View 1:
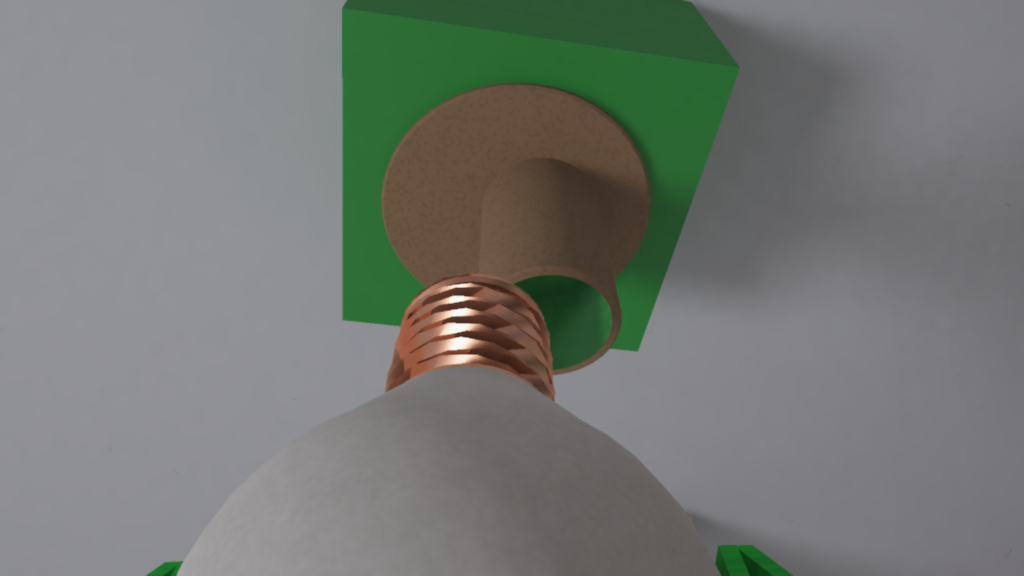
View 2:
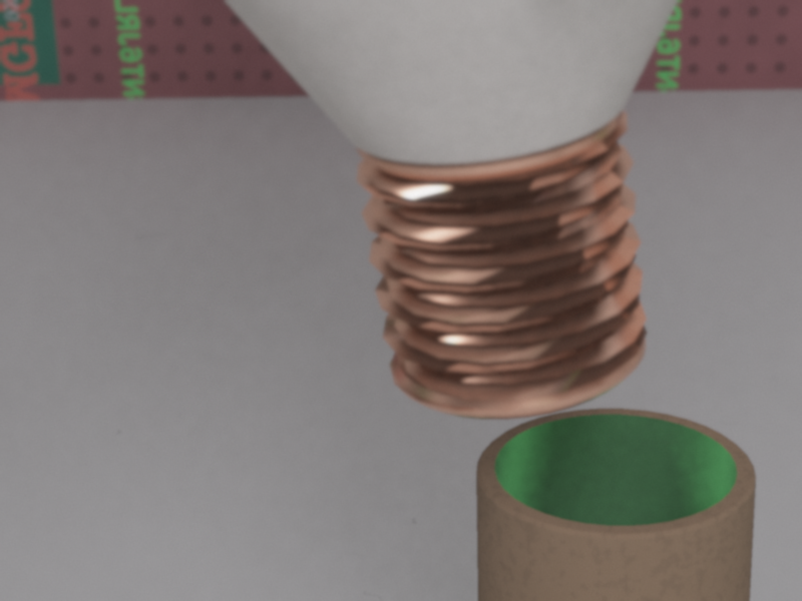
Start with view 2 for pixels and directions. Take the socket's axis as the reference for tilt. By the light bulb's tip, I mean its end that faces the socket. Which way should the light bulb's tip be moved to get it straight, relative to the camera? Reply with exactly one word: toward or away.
toward

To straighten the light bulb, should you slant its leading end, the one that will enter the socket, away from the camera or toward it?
toward

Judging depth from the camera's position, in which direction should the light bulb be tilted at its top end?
Away from the camera's position

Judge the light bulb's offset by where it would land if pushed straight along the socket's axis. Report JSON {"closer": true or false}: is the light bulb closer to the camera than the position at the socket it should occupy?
{"closer": true}

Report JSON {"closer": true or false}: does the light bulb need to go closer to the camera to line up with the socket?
{"closer": false}

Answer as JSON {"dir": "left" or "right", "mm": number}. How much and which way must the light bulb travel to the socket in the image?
{"dir": "right", "mm": 10.0}

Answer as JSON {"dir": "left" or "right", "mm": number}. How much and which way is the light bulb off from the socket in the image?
{"dir": "left", "mm": 10.0}

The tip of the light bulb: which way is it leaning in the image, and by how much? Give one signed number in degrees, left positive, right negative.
-6°

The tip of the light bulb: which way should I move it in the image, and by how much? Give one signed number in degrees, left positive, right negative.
6°

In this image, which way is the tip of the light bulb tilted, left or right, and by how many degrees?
Right, 6 degrees
